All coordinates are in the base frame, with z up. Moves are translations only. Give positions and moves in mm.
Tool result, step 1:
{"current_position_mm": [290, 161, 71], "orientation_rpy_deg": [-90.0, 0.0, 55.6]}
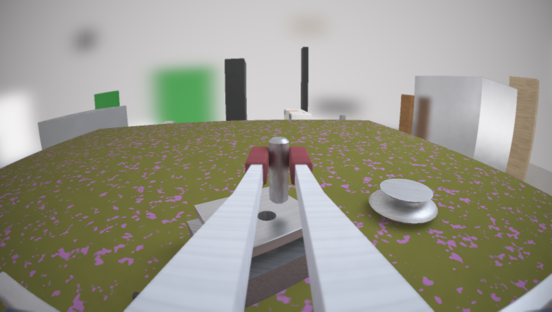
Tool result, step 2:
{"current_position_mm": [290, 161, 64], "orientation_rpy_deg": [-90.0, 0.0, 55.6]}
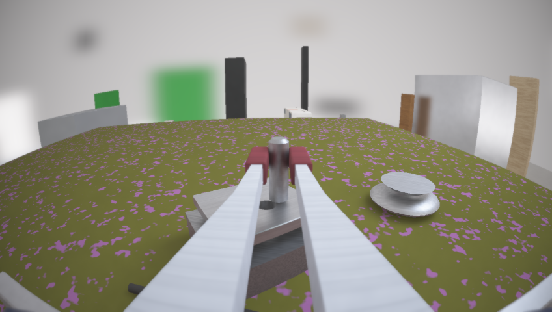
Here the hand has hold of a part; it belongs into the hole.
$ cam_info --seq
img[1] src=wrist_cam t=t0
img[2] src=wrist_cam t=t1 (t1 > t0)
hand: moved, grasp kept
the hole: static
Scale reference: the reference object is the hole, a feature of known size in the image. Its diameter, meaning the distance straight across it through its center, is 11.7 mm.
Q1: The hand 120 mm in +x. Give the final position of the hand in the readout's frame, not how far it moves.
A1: [410, 161, 64]

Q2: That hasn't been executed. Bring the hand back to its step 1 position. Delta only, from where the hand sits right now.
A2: [0, 0, 7]
